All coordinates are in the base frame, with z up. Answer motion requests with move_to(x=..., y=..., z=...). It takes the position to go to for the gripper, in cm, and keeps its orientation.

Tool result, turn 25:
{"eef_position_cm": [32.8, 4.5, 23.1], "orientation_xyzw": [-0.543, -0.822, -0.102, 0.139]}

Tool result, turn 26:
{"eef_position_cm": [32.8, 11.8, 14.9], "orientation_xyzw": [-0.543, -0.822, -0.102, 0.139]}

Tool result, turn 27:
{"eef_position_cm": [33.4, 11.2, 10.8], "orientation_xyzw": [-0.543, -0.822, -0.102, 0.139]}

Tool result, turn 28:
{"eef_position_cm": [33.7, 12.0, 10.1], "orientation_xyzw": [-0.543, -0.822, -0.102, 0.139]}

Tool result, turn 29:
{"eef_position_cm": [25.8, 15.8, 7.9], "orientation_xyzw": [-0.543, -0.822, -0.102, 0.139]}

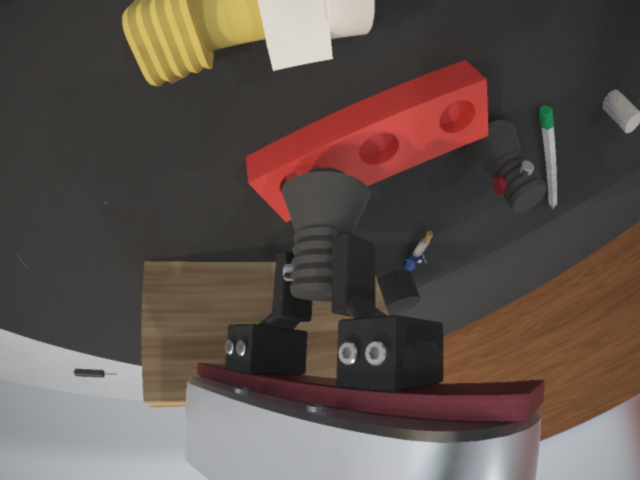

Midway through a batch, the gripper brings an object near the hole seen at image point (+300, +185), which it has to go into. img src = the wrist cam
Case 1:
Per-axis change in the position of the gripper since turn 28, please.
[-7.9, 3.8, -2.2]

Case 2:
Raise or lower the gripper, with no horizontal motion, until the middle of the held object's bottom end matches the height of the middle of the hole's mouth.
move_to(x=25.8, y=15.8, z=7.1)

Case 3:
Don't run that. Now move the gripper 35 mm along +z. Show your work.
Now at [25.8, 15.8, 7.9]
Move by [0.0, 0.0, 3.5]
x: 25.8 + 0.0 = 25.8
y: 15.8 + 0.0 = 15.8
z: 7.9 + 3.5 = 11.4
Answer: move_to(x=25.8, y=15.8, z=11.4)

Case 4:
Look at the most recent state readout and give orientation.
[-0.543, -0.822, -0.102, 0.139]
